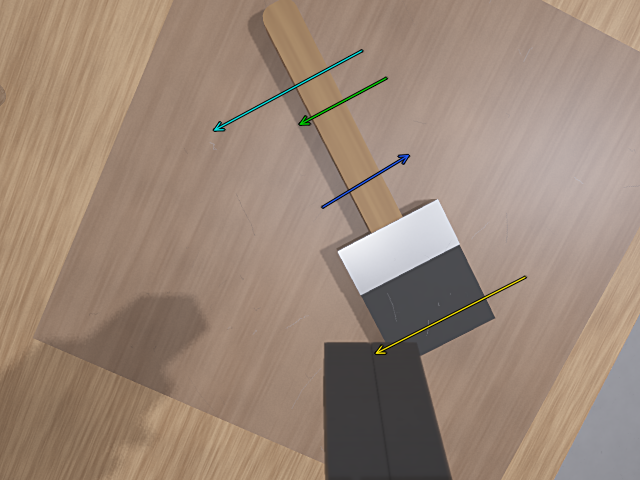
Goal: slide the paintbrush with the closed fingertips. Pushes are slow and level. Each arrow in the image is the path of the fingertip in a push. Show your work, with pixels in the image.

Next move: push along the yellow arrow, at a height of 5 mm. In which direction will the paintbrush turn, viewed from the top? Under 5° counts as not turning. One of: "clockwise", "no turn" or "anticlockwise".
Center of mass: [384, 223]
Path: [525, 277] to [376, 353]
Looking along the push, its line passes 62 mm left of the center of mass.
Pushing on the left turns it clockwise.
Answer: clockwise
